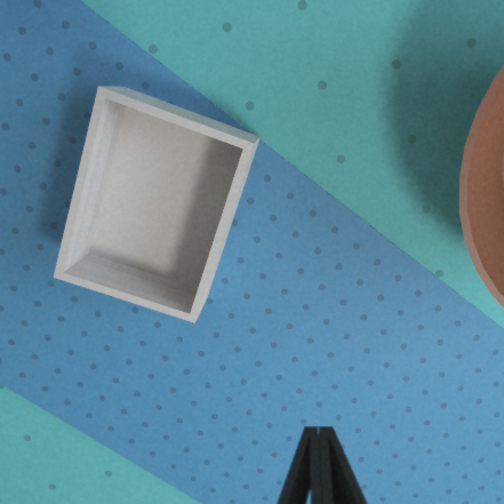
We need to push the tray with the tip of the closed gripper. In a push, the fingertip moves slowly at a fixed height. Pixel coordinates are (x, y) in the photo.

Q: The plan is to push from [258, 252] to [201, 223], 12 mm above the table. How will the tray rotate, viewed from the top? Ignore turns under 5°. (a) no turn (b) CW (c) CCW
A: a
